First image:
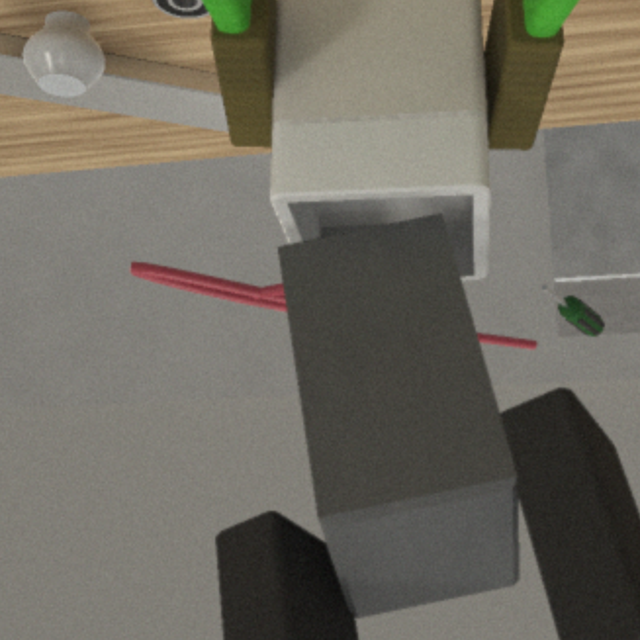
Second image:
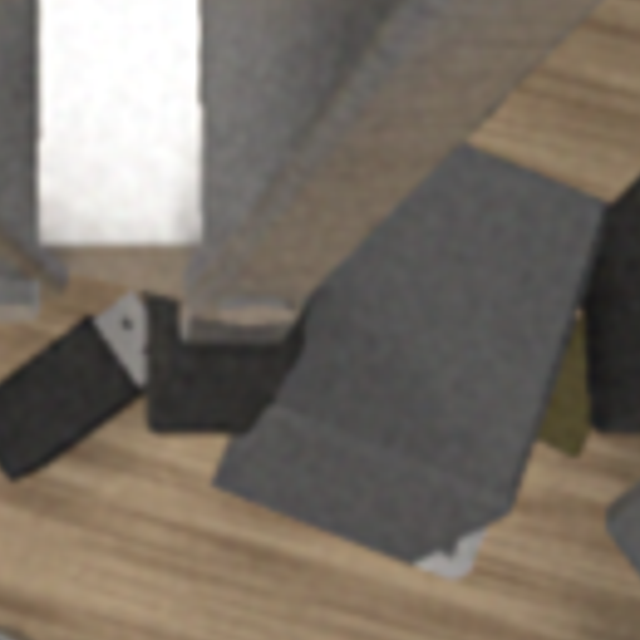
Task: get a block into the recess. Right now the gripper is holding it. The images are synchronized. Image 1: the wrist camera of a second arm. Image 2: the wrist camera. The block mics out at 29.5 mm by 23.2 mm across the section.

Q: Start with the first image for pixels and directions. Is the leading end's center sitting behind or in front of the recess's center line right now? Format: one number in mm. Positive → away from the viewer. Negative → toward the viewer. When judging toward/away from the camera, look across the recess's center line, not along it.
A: 2.8

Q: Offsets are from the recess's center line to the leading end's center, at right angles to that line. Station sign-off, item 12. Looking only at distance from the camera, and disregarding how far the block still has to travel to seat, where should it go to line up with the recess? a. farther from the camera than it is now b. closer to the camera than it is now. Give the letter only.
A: b

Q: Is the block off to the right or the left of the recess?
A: It's off to the left.

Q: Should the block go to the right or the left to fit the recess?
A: It should go to the right.

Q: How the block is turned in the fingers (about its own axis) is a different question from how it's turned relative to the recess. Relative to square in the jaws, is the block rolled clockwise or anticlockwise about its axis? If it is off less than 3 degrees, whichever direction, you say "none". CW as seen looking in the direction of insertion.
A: clockwise

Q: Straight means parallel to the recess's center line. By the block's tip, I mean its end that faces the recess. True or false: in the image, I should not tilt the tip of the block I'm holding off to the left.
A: True

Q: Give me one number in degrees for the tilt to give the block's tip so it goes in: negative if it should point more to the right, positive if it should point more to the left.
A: -10°

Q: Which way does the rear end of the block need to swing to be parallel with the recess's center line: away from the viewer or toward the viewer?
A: away

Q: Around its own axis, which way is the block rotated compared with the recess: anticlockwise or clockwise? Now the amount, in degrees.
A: clockwise, 1 degree
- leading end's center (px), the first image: [370, 290]
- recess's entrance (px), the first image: [388, 242]
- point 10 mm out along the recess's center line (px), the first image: [389, 306]
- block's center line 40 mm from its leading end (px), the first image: [423, 533]
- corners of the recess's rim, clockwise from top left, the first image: [286, 202], [473, 194], [474, 276], [319, 281]
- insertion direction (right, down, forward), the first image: [0.00, -0.94, 0.35]
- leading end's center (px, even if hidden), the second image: [356, 401]
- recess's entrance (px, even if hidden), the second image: [396, 386]
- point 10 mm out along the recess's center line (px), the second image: [387, 389]
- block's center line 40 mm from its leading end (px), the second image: [436, 311]
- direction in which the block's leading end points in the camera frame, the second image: [0.04, 0.24, 0.97]
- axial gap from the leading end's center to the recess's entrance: 6.5 mm
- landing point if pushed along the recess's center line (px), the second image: [363, 399]
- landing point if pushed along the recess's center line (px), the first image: [370, 249]
